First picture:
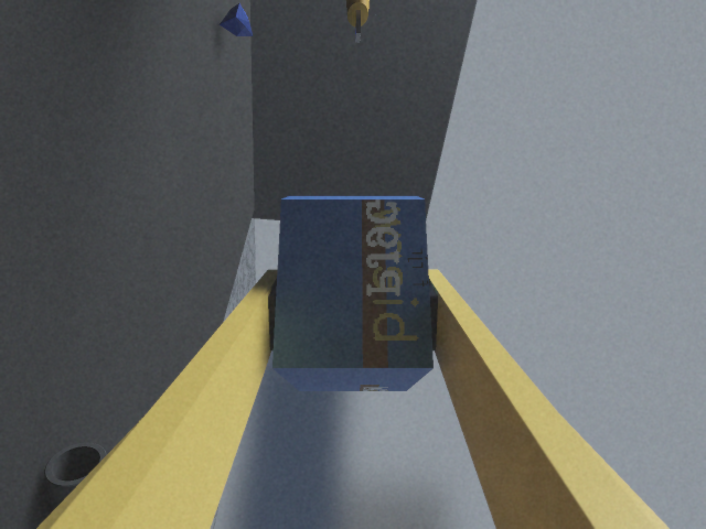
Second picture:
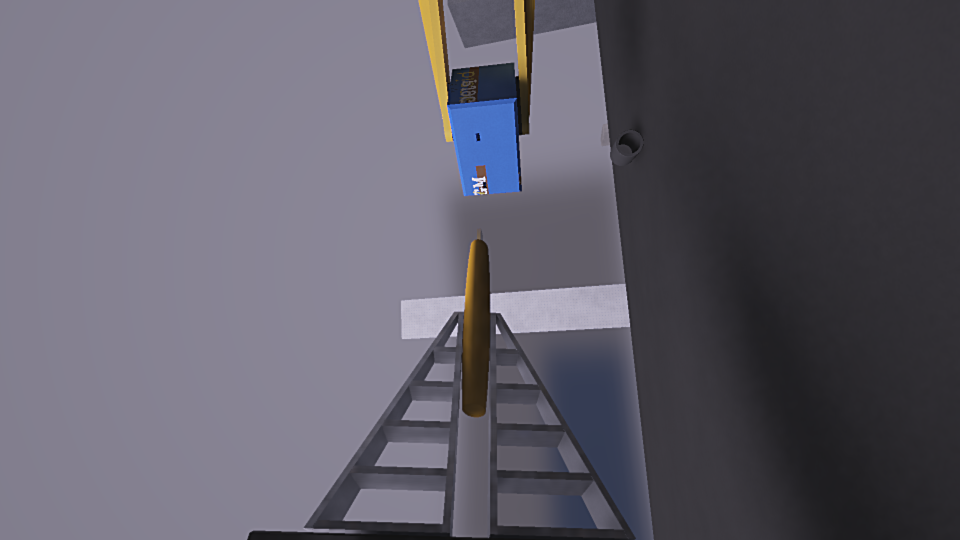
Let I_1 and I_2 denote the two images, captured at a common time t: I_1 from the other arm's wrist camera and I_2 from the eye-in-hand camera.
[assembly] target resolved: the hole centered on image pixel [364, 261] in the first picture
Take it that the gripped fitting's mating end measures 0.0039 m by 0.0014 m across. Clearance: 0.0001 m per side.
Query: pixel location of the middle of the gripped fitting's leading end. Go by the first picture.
(357, 37)
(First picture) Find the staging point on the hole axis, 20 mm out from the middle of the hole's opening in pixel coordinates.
(363, 202)
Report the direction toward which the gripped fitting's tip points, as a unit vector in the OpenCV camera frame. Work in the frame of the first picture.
[0.00, 0.95, -0.33]
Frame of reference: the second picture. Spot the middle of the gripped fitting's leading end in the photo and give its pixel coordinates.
(480, 231)
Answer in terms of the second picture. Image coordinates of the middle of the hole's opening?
(484, 185)
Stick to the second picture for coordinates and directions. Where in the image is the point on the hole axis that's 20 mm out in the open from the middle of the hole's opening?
(484, 211)
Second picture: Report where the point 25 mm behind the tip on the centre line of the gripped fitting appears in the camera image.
(478, 283)
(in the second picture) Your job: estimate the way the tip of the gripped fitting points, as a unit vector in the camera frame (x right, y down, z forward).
[0.02, -0.75, 0.66]
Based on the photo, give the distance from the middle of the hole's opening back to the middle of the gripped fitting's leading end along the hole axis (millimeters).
60.9
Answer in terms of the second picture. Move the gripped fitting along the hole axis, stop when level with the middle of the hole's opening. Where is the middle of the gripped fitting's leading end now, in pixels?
(483, 141)
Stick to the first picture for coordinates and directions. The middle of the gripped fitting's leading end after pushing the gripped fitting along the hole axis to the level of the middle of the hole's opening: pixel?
(358, 228)
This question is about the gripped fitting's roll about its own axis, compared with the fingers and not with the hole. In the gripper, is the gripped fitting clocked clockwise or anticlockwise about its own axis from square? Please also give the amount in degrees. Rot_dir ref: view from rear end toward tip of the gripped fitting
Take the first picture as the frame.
Hard to tell from this view: probably between 18° clockwise and 21° anticlockwise. I'd look again from closer, or from another side.
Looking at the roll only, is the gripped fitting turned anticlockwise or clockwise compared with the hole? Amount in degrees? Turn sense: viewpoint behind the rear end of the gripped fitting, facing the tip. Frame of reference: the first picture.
Can't tell exactly from this view: probably between 20° clockwise and 19° anticlockwise. I'd look again from closer, or from another side.
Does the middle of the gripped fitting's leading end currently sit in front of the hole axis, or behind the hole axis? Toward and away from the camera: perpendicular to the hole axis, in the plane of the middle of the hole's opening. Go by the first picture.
In front
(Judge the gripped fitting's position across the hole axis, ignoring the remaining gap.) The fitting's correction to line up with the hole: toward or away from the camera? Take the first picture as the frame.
Away
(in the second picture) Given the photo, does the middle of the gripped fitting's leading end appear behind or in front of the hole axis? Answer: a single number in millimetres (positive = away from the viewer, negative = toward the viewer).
-25.7
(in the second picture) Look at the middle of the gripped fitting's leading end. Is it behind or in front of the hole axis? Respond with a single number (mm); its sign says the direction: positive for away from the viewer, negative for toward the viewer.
-25.7
